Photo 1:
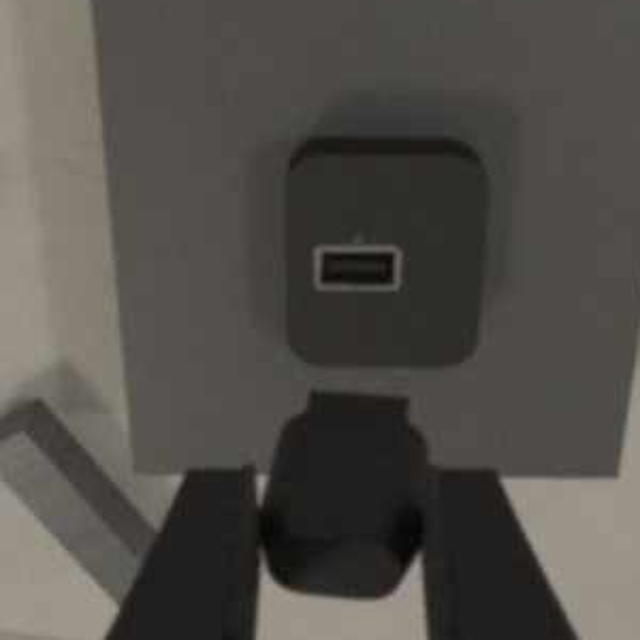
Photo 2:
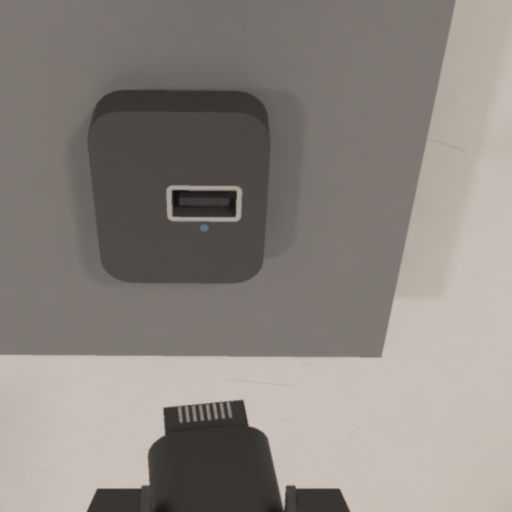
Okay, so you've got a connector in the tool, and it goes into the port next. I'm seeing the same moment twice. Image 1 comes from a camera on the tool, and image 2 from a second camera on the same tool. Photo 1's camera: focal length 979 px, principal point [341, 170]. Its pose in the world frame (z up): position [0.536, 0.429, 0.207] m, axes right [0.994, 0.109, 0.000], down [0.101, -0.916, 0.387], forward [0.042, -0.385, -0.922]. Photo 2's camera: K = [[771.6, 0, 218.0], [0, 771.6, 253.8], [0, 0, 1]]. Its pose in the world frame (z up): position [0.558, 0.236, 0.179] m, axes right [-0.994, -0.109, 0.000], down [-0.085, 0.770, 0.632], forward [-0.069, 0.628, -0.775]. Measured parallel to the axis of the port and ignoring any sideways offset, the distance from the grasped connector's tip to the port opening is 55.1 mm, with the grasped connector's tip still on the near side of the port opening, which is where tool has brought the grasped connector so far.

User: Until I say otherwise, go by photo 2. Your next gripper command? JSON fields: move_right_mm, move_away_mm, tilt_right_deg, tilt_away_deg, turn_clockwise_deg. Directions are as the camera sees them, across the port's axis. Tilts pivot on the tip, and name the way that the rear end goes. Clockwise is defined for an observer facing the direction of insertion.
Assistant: {"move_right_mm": -0.8, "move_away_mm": -6.7, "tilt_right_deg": -7, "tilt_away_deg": 2, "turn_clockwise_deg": 1}
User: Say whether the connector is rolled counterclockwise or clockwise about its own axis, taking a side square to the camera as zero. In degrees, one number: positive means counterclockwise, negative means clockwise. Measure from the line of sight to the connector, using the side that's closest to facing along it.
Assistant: -4.6
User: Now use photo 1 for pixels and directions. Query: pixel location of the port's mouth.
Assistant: [357, 268]
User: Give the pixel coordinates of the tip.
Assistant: [359, 412]
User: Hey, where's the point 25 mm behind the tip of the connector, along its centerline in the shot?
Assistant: [337, 544]
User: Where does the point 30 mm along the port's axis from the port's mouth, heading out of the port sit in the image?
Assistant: [360, 353]
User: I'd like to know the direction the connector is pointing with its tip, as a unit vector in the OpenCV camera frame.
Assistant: [0.12, -0.41, 0.90]
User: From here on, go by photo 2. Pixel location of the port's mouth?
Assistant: [204, 203]
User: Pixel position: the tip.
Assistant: [203, 415]
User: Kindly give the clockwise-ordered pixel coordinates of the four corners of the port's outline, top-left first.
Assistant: [171, 189], [236, 190], [236, 217], [172, 217]
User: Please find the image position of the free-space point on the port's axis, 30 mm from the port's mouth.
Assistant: [201, 292]
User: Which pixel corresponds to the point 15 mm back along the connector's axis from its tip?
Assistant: [213, 487]
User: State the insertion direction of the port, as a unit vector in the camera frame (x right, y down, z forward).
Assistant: [0.00, -0.63, 0.77]
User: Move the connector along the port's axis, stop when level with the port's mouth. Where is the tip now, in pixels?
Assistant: [207, 227]
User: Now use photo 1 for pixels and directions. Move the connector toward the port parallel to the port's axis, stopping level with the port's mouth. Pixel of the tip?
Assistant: [354, 238]
